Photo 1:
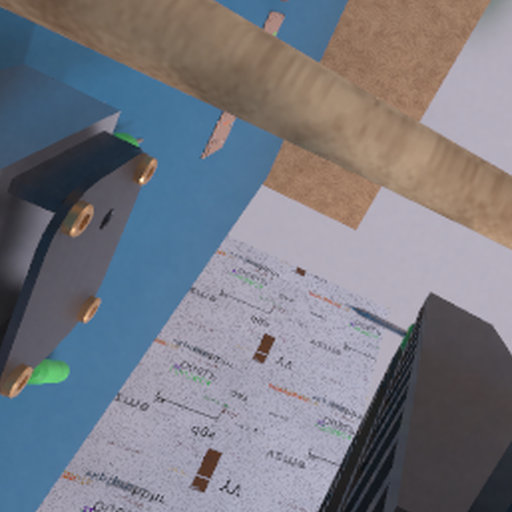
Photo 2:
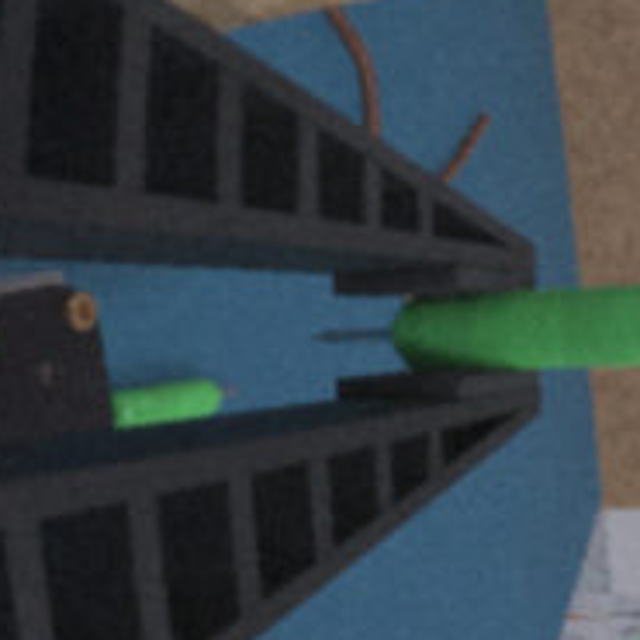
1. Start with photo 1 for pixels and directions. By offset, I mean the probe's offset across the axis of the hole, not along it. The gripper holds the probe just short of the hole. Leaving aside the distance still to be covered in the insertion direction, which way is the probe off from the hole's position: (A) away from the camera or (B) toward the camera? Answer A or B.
B

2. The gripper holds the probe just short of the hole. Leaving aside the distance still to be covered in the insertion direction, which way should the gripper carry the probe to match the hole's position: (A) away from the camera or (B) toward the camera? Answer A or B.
A

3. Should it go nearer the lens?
No

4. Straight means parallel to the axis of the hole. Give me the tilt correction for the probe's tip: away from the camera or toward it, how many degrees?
Toward the camera, 7°

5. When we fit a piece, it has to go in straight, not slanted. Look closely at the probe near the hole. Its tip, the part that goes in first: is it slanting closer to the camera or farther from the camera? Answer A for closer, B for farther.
B

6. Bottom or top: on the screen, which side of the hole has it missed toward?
top

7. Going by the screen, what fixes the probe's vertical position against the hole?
Bring it lower
